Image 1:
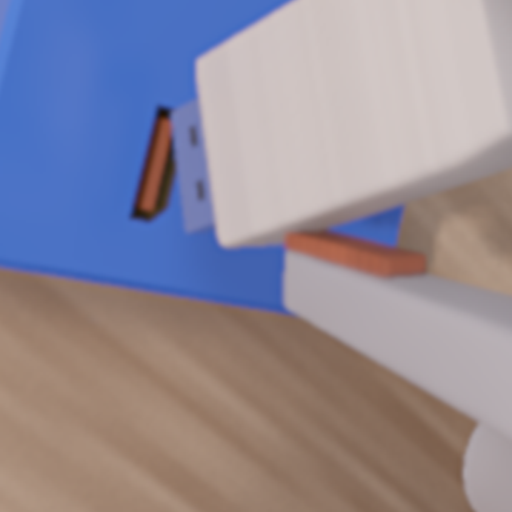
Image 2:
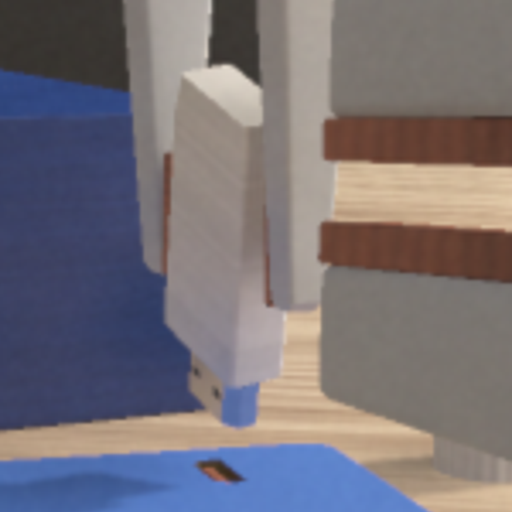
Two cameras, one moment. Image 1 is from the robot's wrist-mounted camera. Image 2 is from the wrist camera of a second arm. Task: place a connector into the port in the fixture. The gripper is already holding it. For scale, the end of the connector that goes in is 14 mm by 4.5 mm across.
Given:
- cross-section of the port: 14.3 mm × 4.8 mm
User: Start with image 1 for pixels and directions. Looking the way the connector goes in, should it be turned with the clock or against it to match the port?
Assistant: With it
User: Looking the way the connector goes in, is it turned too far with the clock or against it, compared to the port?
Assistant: Against it
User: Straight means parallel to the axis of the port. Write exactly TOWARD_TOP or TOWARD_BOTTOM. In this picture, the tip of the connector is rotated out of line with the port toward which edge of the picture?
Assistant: TOWARD_BOTTOM
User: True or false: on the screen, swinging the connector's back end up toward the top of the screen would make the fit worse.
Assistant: True
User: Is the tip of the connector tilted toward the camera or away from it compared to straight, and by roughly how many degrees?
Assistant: Toward the camera, 4°
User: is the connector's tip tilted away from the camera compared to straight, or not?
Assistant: no
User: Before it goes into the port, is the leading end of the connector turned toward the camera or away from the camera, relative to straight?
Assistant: toward
